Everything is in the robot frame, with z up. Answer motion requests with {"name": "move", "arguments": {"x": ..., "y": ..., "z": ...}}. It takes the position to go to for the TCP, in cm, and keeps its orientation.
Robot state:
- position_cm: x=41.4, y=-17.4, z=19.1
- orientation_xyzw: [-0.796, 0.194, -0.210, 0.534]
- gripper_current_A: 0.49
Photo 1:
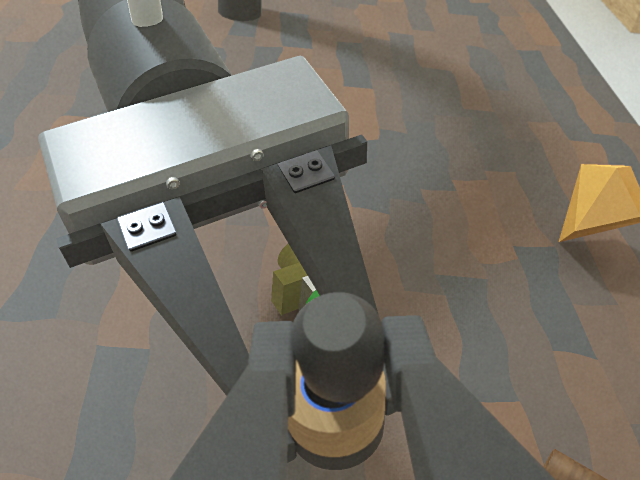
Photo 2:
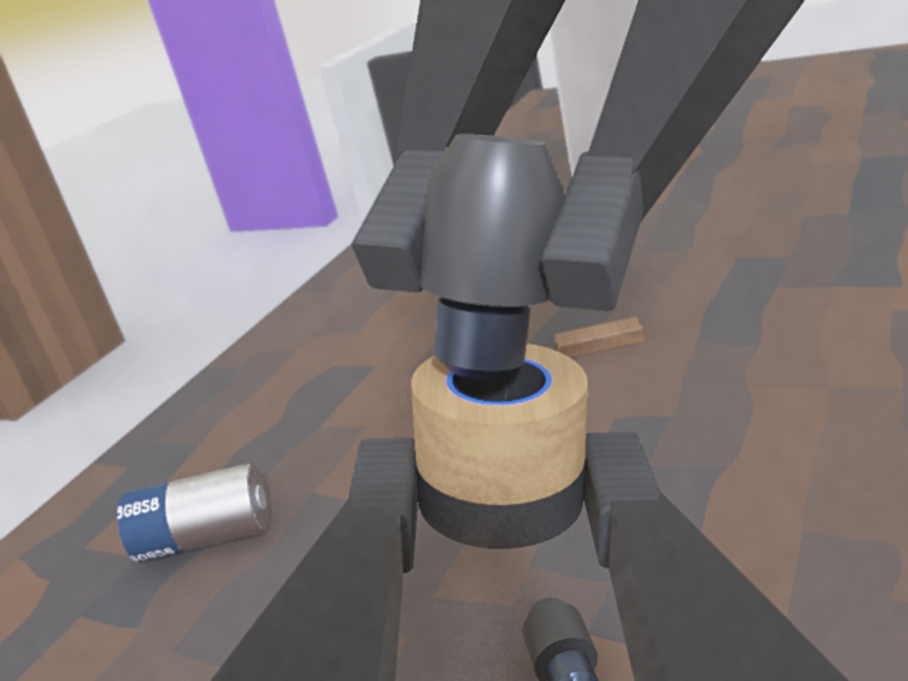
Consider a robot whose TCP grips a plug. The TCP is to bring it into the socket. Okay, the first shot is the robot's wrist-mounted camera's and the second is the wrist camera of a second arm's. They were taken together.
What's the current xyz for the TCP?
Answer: x=41.4, y=-17.4, z=19.1
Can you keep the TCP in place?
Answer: {"name": "move", "arguments": {"x": 41.4, "y": -17.4, "z": 19.1}}
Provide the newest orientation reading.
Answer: [-0.796, 0.194, -0.210, 0.534]
